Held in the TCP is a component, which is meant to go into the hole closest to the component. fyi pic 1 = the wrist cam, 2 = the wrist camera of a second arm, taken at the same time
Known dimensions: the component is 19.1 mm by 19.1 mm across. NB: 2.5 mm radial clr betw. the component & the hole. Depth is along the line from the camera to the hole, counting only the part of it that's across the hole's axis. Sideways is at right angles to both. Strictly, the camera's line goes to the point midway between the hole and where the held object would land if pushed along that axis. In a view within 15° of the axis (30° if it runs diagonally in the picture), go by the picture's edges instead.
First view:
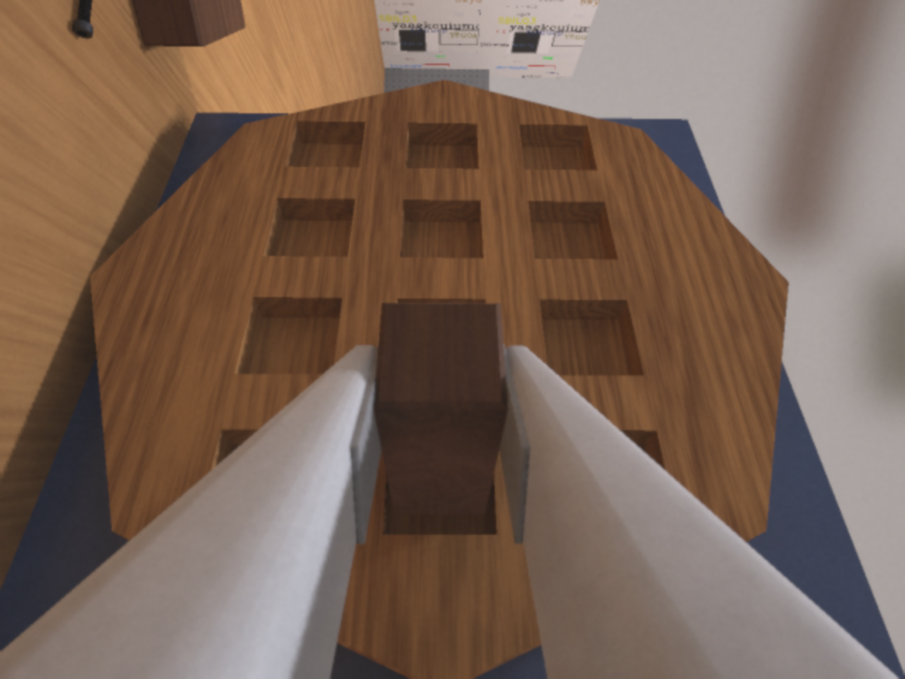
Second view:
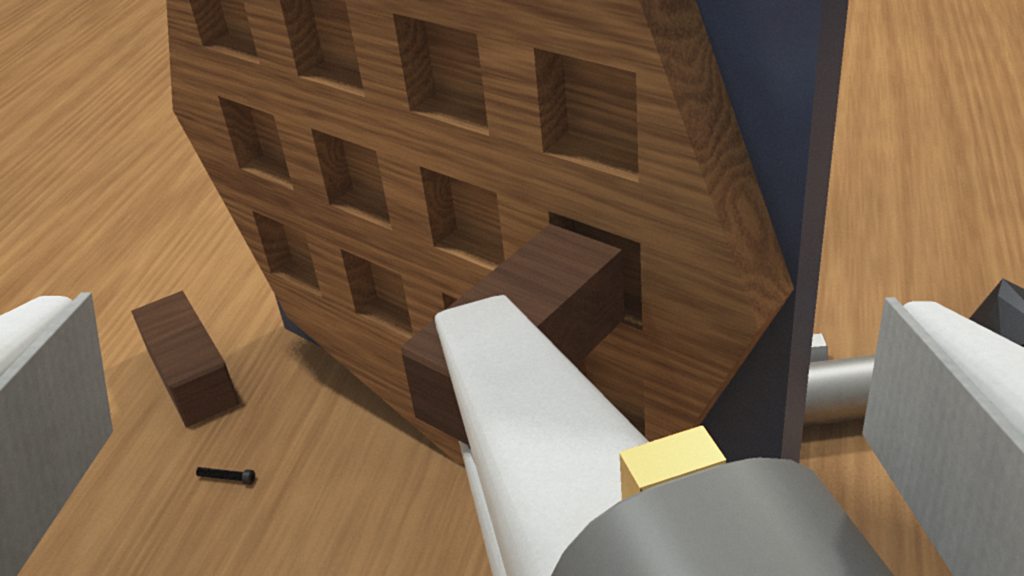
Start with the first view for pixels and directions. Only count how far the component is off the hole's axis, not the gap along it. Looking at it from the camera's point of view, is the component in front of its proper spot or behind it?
behind

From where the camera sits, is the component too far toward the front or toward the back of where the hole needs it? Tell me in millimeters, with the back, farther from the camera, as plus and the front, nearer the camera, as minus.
+1.5 mm

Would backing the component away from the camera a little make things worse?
Yes
